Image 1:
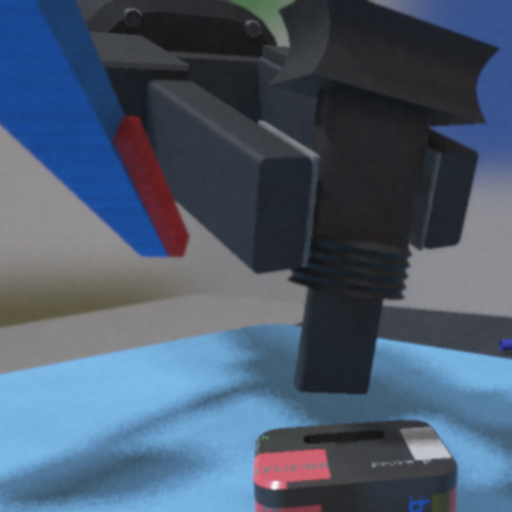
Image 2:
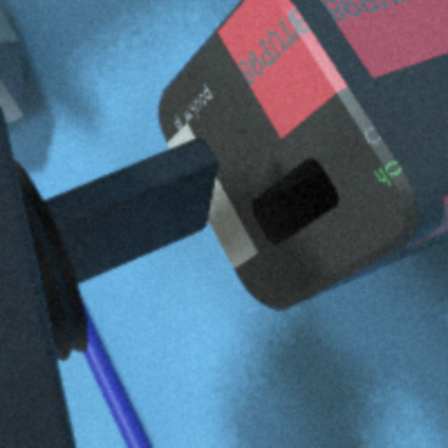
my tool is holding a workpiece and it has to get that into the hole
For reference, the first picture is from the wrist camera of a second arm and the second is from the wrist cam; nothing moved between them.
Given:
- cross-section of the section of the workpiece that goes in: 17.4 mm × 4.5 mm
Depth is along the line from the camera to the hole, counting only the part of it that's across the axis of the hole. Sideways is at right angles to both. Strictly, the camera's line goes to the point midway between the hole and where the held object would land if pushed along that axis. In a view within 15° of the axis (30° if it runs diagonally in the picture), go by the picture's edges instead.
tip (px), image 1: (330, 391)
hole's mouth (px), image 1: (344, 436)
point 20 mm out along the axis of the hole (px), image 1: (343, 356)
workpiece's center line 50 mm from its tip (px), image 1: (365, 170)
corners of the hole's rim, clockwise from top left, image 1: (302, 434), (383, 429), (387, 438), (303, 444)
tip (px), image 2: (203, 183)
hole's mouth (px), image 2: (292, 203)
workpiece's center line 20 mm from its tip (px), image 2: (69, 240)
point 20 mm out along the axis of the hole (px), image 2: (173, 249)
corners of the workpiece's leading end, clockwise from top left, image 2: (200, 135), (219, 161), (206, 229), (188, 204)
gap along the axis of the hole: 13.3 mm
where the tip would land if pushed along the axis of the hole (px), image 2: (281, 155)
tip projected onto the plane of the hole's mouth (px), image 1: (332, 445)
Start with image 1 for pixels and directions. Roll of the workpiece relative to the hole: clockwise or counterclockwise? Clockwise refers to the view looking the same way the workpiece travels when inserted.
counterclockwise
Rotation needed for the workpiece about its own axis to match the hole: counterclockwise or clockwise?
clockwise
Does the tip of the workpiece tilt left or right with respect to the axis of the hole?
left
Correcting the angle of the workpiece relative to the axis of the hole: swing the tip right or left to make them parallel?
right
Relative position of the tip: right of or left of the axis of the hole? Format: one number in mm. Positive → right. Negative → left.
-3.0
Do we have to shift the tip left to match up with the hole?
no
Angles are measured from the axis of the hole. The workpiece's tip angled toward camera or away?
toward
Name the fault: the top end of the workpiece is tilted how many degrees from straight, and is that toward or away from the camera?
2 degrees away from the camera
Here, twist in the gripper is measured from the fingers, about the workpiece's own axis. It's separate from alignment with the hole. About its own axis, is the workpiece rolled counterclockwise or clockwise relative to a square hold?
clockwise
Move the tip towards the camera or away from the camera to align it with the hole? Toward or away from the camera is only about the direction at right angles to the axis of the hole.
away
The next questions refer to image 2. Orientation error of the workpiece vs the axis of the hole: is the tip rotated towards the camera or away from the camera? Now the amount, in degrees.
towards, 10 degrees
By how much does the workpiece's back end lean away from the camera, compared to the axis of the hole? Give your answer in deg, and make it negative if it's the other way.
10
